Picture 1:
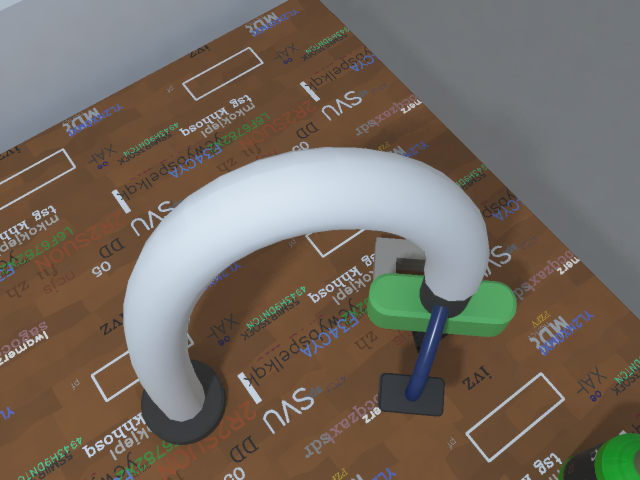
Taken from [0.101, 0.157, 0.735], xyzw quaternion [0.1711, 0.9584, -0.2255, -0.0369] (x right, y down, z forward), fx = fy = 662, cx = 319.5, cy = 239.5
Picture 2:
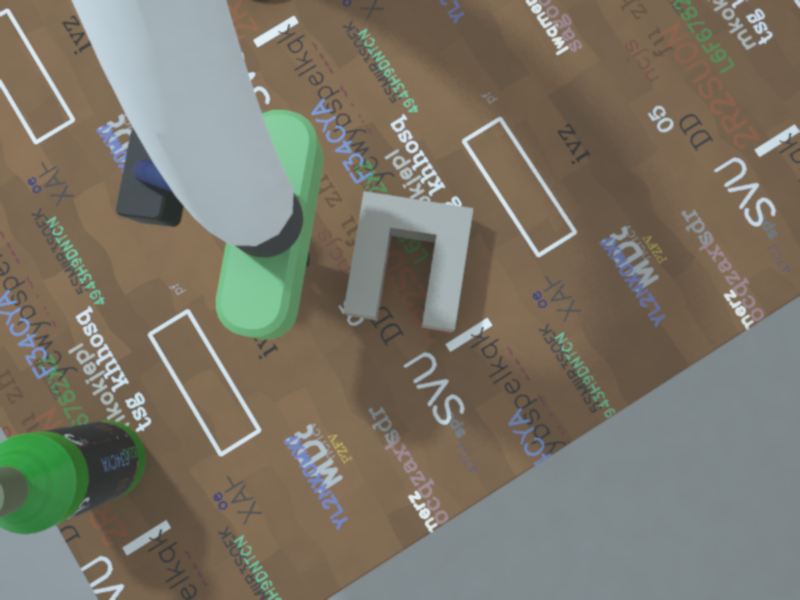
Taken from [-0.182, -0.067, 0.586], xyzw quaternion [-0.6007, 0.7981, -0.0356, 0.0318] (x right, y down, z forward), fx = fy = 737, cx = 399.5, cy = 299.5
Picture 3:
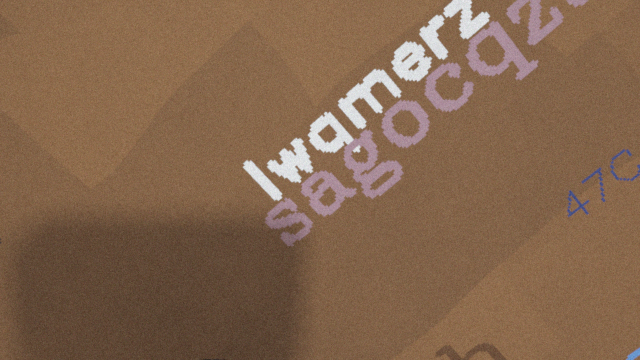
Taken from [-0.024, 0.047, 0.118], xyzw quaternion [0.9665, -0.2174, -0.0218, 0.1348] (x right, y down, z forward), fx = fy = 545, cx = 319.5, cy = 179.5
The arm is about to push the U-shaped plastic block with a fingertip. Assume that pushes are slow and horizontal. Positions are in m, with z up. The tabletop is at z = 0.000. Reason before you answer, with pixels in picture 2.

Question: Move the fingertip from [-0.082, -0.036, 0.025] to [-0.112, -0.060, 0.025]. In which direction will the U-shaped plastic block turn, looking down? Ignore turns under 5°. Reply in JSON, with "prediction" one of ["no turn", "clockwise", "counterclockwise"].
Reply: Center of mass: [409, 256]
Path: [331, 255] to [371, 283]
Looking along the push, its line passes 0.035 m right of the center of mass.
Pushing on the right turns it counterclockwise.
Answer: {"prediction": "counterclockwise"}
